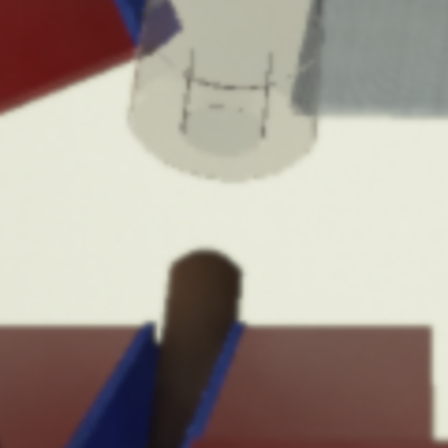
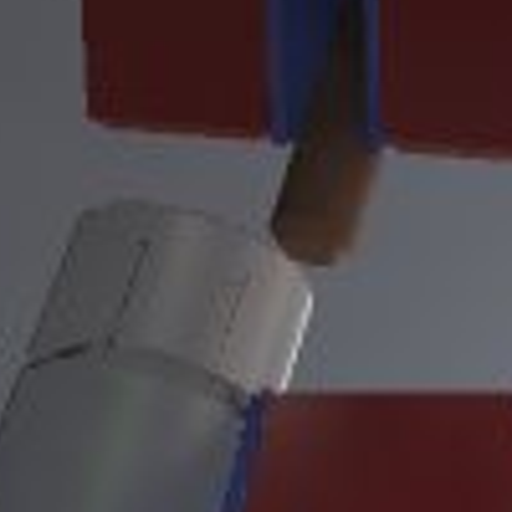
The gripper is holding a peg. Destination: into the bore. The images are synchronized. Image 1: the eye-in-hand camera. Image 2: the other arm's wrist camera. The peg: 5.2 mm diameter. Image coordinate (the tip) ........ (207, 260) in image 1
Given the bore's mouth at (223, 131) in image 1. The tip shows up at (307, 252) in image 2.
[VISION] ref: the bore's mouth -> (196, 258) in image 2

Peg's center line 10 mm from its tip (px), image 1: (193, 391)
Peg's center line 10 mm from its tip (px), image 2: (354, 103)
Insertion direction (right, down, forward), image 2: [-0.25, 0.84, -0.48]
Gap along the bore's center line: 0.005 m
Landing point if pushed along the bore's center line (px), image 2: (282, 333)
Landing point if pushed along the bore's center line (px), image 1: (214, 200)

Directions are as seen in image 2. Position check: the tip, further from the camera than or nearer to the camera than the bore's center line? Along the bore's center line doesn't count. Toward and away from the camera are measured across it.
Further

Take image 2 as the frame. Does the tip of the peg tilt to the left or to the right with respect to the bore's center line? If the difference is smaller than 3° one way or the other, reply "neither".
neither

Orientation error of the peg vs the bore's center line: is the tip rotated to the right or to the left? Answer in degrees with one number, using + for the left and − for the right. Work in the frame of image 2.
0.0

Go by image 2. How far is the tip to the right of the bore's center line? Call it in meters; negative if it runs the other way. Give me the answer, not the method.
0.006

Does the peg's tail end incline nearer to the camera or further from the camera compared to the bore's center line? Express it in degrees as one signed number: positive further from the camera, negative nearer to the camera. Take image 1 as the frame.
0.0
